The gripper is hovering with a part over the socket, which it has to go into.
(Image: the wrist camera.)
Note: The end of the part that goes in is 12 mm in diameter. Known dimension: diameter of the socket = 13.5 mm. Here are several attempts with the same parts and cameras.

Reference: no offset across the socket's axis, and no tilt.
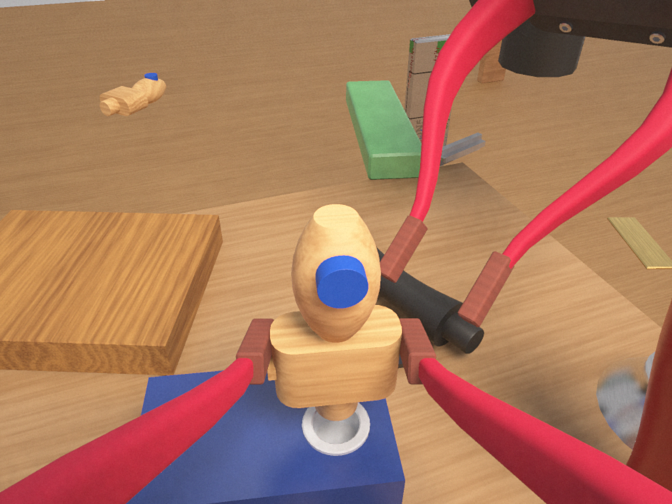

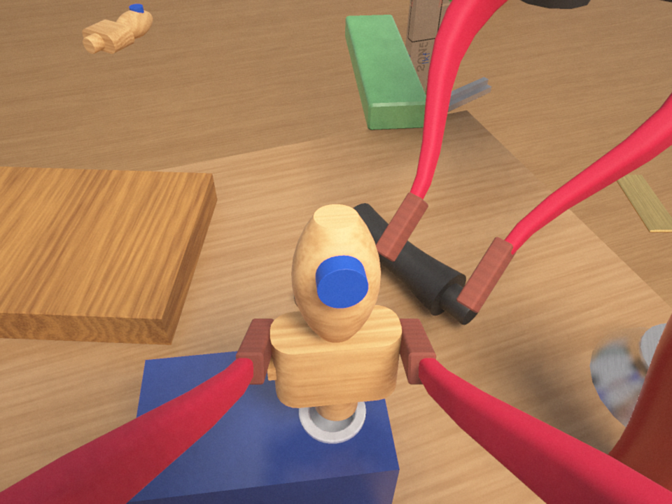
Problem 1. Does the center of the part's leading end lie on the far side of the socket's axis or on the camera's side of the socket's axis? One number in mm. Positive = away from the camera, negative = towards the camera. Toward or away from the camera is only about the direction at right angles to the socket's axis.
-2

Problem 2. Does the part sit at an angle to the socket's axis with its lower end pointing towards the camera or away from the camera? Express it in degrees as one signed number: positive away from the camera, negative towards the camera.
-8

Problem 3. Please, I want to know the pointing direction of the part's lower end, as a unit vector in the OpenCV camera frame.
[0.00, 0.80, 0.60]

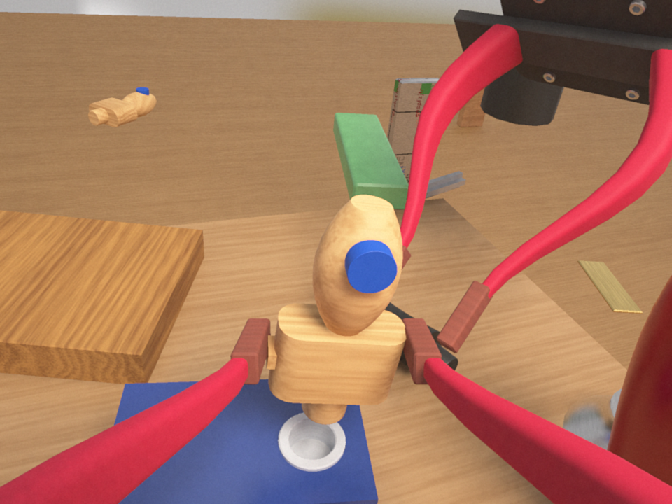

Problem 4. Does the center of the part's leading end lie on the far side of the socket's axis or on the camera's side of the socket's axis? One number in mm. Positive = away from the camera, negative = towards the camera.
-1

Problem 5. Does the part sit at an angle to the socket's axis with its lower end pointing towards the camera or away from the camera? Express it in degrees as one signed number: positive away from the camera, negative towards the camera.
-4

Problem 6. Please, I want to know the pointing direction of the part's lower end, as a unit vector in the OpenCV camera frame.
[-0.18, 0.85, 0.49]

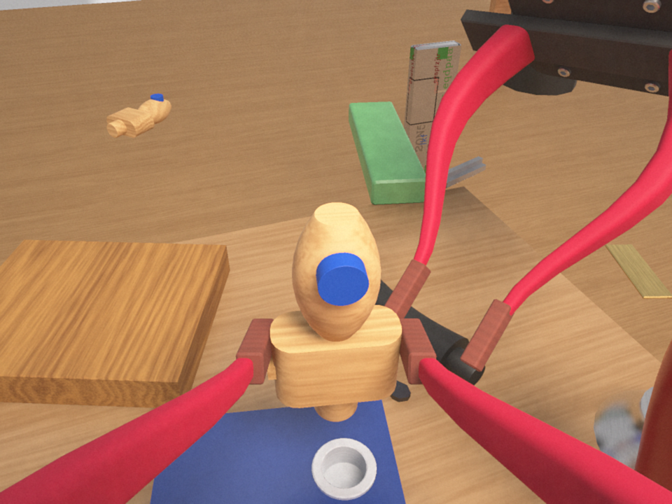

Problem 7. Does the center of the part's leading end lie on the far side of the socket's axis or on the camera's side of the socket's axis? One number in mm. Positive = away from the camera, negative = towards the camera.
3

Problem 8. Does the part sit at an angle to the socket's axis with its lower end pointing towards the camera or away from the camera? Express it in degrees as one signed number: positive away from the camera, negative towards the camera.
-1

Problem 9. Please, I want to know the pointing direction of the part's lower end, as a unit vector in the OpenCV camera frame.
[0.00, 0.81, 0.59]

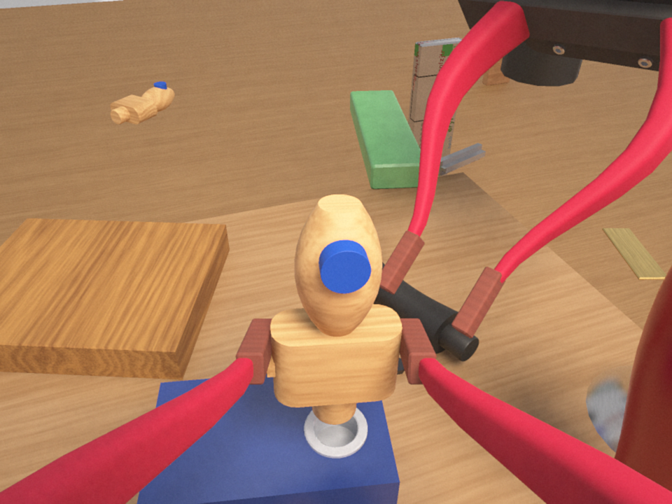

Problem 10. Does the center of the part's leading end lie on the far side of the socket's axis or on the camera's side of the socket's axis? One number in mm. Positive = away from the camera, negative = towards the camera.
-7

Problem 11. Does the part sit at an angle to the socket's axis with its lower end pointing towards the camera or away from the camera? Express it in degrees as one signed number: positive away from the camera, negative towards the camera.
-6

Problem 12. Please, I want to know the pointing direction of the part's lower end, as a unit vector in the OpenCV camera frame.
[-0.02, 0.86, 0.52]

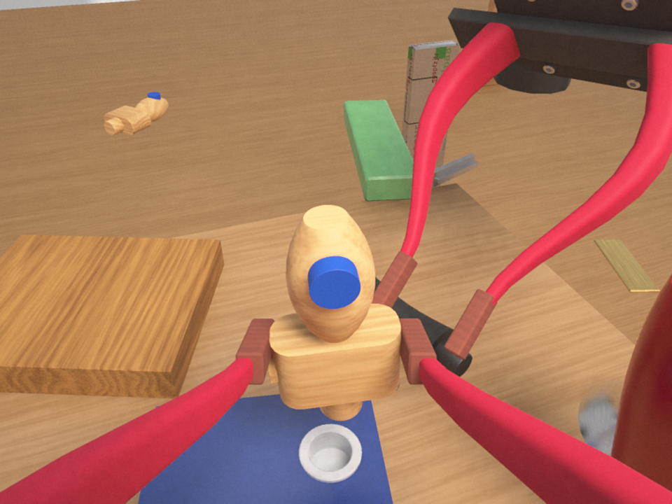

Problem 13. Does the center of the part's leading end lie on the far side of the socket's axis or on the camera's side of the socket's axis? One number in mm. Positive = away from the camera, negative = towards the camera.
-2

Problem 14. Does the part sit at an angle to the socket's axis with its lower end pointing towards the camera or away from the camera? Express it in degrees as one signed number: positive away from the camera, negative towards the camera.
0

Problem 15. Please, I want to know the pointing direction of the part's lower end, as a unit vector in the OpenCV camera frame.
[0.06, 0.80, 0.60]

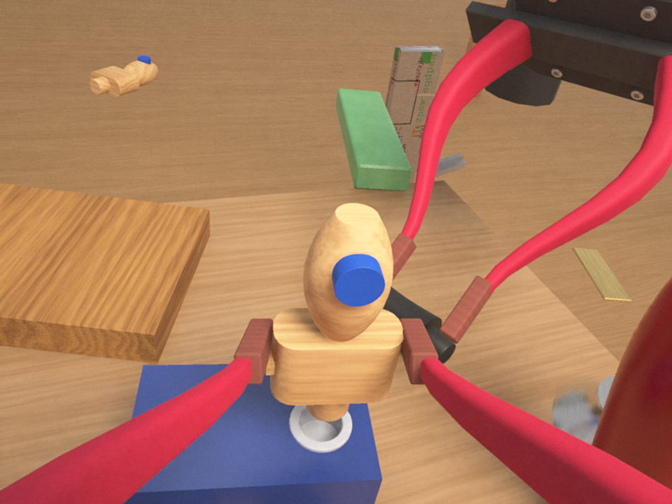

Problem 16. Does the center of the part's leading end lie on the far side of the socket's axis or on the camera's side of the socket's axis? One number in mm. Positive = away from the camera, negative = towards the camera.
-7

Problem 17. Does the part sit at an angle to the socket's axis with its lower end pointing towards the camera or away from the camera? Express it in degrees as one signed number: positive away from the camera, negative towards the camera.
-1

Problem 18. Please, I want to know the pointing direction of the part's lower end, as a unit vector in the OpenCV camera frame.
[-0.11, 0.81, 0.58]

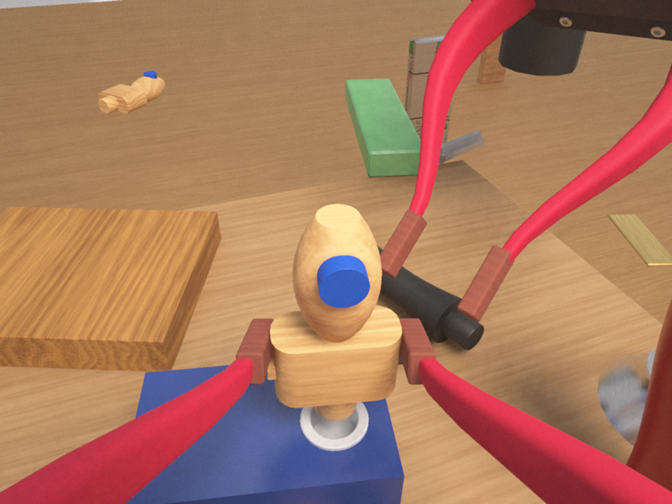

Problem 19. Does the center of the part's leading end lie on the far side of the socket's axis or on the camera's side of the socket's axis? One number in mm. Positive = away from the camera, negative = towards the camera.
0

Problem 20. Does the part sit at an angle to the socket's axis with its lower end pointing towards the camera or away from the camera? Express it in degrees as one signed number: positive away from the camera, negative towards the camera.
0

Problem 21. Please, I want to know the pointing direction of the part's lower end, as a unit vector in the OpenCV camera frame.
[-0.01, 0.80, 0.60]
